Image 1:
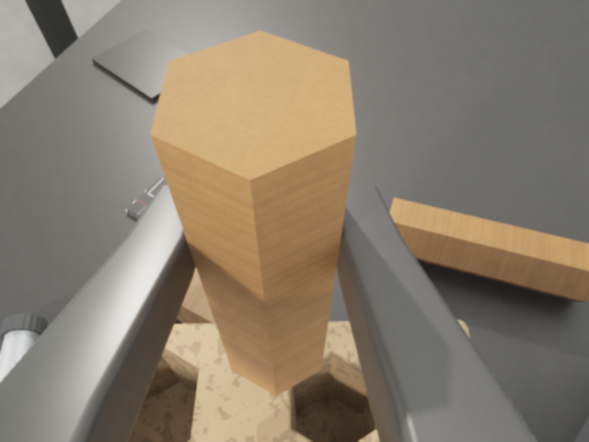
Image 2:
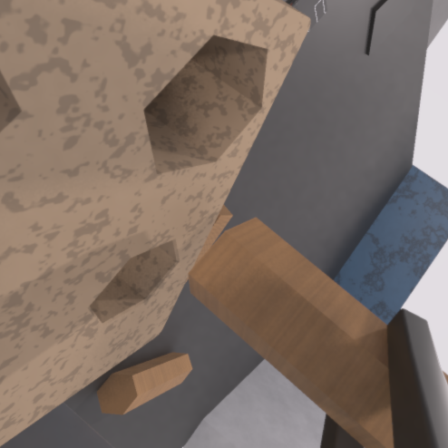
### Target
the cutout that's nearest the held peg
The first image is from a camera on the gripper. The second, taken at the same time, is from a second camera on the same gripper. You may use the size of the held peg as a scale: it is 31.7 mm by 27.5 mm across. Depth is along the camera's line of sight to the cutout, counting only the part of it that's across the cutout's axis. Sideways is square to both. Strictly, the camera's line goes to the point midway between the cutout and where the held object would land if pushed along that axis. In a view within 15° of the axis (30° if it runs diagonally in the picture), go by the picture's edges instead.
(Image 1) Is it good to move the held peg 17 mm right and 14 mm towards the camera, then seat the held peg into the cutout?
Not yet. Tilt the held peg's back end 2.1 degrees left, pivoting on its tip. Then make that move, and guide it straight in.

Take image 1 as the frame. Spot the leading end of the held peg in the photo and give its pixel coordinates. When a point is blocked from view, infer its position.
(277, 344)

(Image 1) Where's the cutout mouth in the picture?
(333, 401)

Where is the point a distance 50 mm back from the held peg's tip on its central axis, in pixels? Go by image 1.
(270, 265)

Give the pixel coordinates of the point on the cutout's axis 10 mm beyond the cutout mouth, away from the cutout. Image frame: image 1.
(334, 391)

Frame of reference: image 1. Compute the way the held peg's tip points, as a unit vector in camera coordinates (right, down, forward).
[0.00, 0.58, 0.82]

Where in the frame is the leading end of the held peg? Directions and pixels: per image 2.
(224, 254)

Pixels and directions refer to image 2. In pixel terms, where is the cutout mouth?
(139, 281)

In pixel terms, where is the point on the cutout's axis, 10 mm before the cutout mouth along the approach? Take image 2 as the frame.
(162, 300)

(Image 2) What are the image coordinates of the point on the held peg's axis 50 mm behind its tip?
(339, 352)

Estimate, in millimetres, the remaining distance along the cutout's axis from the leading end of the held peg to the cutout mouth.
15 mm

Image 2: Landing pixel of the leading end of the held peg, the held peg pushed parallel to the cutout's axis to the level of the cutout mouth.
(189, 227)

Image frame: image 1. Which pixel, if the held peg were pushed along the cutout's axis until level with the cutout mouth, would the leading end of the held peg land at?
(280, 362)

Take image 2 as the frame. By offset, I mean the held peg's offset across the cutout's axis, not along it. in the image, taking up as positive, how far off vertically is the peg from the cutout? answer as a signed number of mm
+22 mm
